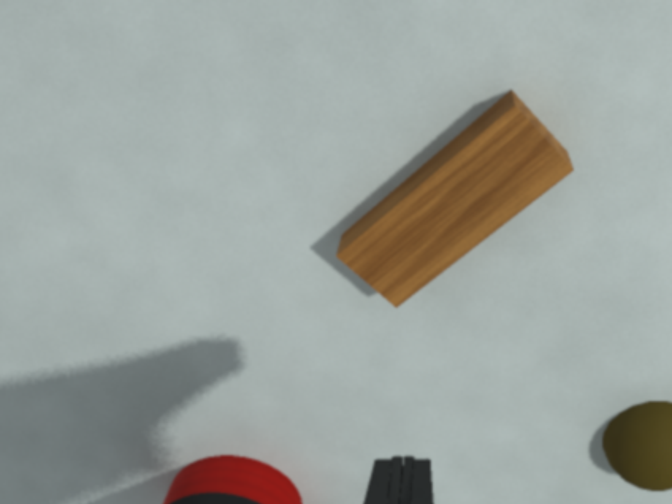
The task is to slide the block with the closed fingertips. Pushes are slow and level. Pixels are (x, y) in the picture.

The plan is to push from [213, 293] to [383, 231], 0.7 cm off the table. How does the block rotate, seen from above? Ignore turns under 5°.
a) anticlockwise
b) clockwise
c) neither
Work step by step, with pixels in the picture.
In the picture, it goes mostly right.
The center of mass is at [451, 204].
The push's line passes through the center of mass.
Pushing right, through the center of mass, slides it with almost no turn.
Answer: c
